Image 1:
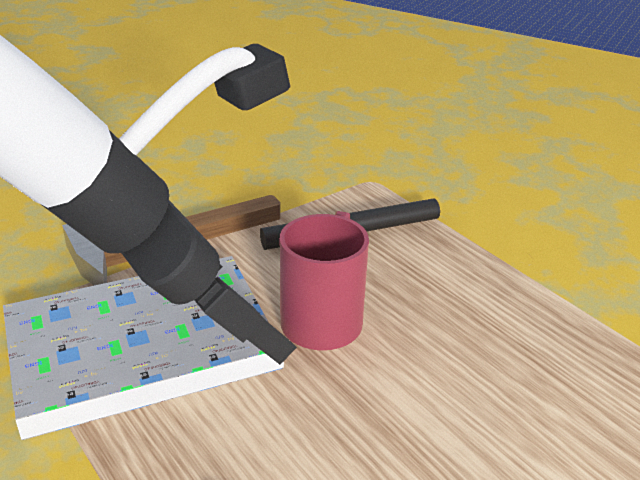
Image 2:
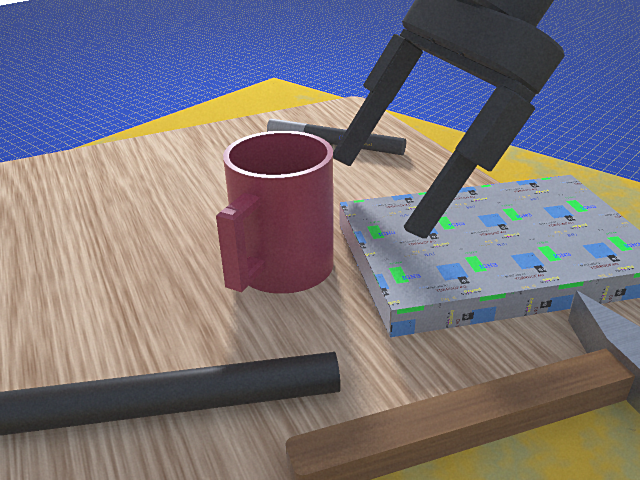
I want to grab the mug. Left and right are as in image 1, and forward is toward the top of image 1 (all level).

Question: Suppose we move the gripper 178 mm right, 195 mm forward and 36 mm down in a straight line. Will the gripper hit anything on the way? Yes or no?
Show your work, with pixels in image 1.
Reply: Path of the gripper's tip: (248, 311) to (441, 219)
Height above the table: 41 mm to 4 mm
After 81 mm, a finger hits the mug at (342, 281).
Answer: Yes
